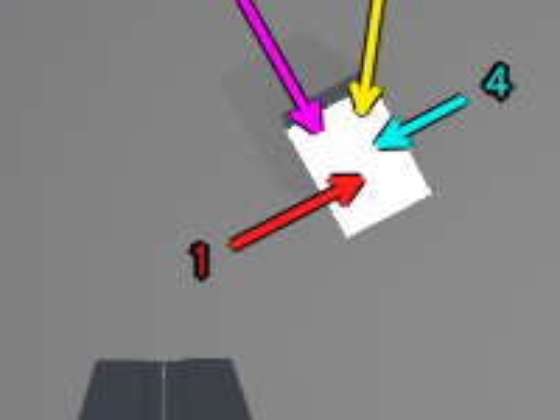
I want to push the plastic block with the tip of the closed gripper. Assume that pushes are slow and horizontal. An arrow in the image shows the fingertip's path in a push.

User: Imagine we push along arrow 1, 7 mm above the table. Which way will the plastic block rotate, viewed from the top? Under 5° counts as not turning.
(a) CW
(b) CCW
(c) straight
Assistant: b

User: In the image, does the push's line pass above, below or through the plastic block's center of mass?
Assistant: Below it

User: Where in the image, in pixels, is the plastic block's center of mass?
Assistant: [355, 153]

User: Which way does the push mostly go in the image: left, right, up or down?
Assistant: right

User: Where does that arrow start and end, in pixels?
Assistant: From [234, 245] to [357, 180]
